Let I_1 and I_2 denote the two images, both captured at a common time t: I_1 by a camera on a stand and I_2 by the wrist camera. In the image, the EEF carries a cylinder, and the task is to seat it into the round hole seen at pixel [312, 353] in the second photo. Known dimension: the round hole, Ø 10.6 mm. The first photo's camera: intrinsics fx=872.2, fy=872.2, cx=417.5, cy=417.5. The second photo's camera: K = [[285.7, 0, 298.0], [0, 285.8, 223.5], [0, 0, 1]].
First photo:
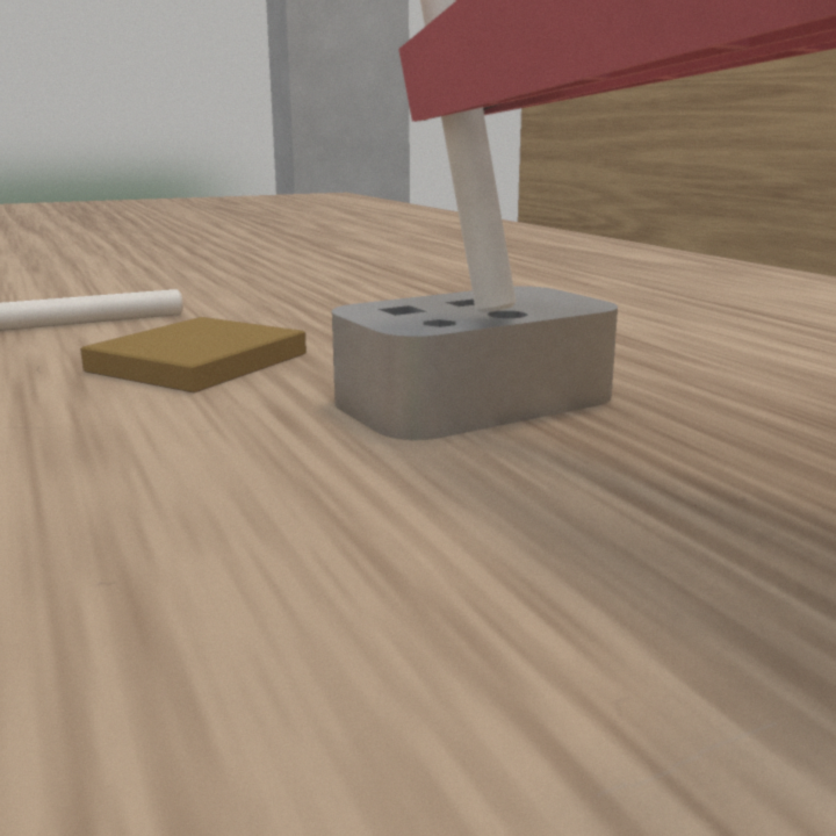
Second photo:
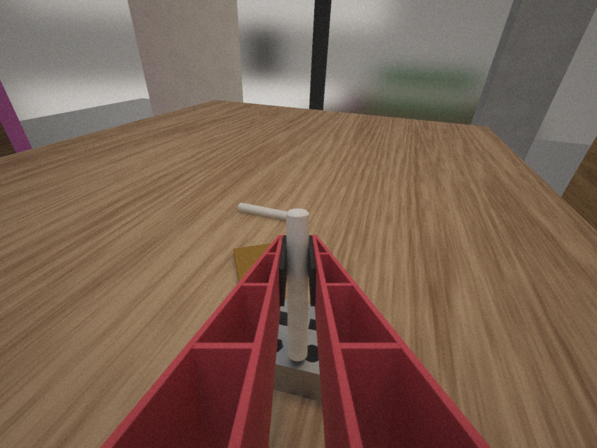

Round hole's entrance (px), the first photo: [507, 314]
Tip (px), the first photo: [496, 309]
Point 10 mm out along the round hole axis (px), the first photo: [508, 275]
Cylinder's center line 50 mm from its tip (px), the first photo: [460, 104]
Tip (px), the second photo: [297, 355]
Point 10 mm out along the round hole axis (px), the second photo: [313, 341]
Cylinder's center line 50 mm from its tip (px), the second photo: [297, 271]
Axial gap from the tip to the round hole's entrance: 3 mm
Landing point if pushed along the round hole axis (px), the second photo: [297, 358]
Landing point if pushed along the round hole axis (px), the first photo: [496, 320]
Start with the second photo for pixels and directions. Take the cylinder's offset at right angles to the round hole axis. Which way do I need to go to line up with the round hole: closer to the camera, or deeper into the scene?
Deeper into the scene.
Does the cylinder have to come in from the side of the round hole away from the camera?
No
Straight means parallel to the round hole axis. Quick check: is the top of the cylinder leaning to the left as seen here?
Yes.
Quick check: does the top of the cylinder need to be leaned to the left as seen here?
No.
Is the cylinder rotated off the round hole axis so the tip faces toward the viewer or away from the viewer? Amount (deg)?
Toward, 13.4 degrees
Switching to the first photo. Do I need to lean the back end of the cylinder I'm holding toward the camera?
Yes.
